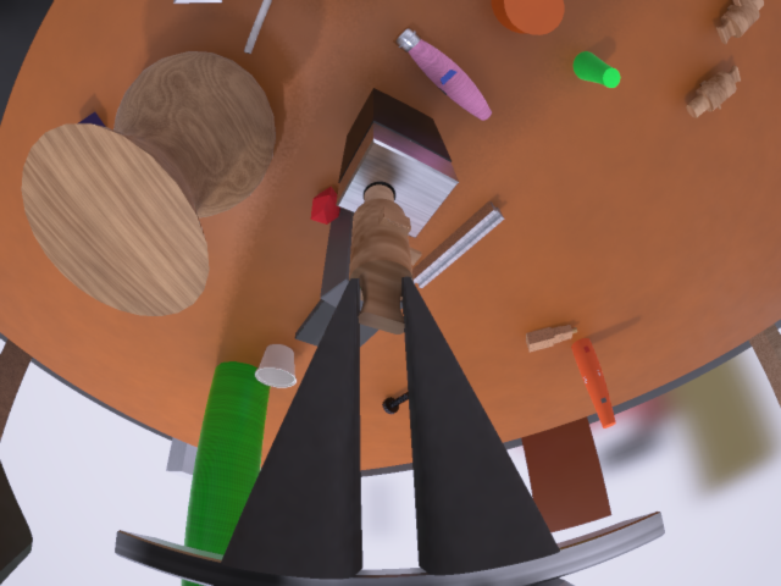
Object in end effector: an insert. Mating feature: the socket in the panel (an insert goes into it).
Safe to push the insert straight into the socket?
Yes. It's lined up and straight, so guide it straight in.

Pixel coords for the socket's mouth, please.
[379, 195]

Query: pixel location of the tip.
[378, 196]

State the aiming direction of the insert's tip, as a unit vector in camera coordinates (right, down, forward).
[-0.04, -0.74, 0.67]

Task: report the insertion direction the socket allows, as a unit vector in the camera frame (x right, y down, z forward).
[-0.04, -0.74, 0.67]

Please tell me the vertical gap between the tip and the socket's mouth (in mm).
2

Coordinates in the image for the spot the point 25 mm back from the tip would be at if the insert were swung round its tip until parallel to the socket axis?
[379, 235]

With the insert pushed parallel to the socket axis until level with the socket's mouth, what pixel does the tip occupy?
[378, 194]
